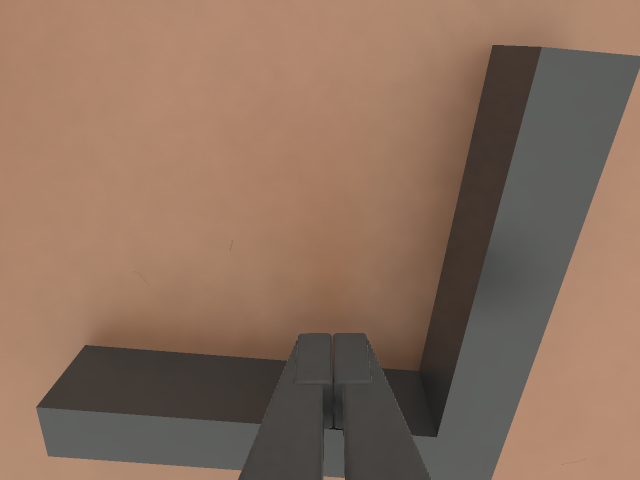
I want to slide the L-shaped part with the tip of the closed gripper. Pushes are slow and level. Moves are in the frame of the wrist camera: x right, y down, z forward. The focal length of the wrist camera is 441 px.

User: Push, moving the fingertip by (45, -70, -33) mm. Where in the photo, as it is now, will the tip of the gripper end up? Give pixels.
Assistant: (571, 32)

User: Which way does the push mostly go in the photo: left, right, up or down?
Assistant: up

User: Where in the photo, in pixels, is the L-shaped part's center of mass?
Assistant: (363, 352)

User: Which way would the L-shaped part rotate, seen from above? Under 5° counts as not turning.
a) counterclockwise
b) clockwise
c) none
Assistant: b
